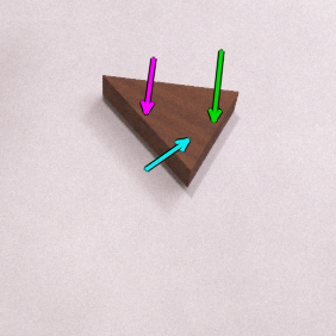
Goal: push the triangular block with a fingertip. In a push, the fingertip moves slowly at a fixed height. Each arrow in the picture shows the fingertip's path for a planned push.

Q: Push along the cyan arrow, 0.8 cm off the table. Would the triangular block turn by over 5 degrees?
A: Yes
